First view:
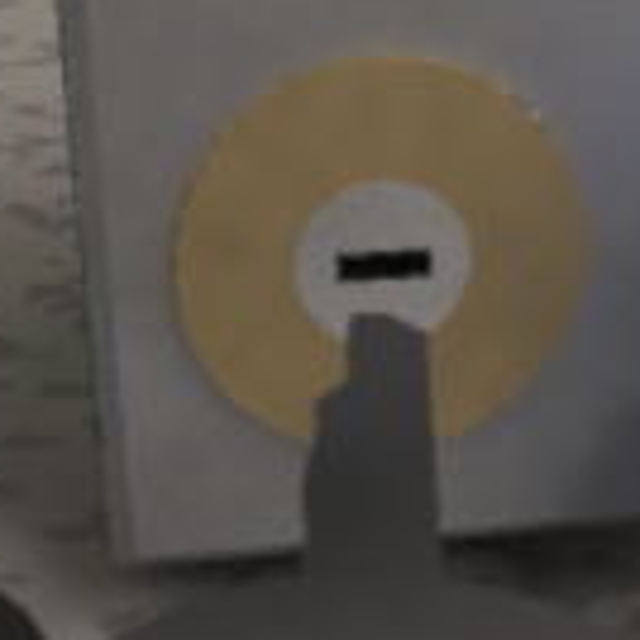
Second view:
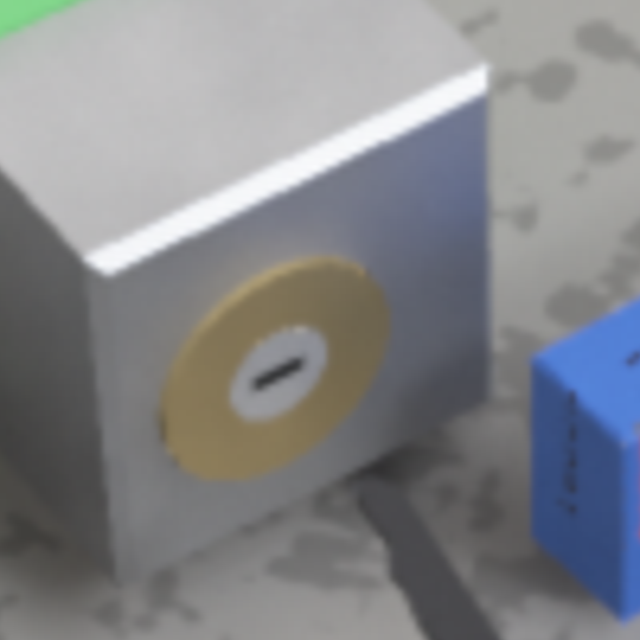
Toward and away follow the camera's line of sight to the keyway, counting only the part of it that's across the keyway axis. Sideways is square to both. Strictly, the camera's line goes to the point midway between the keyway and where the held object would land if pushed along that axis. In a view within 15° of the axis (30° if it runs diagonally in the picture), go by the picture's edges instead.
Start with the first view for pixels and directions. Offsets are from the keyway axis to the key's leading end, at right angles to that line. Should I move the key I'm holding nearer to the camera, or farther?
I should move it farther.
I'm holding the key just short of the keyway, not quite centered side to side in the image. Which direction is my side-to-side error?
Leftward.
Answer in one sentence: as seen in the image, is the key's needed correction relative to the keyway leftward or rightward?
Its needed correction is rightward.
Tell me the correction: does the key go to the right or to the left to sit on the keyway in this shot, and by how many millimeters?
To the right, 2.3 millimeters
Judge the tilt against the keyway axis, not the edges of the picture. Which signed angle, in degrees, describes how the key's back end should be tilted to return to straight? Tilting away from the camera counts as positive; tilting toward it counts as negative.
+3°
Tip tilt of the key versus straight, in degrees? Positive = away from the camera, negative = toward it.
+3°
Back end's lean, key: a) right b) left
b
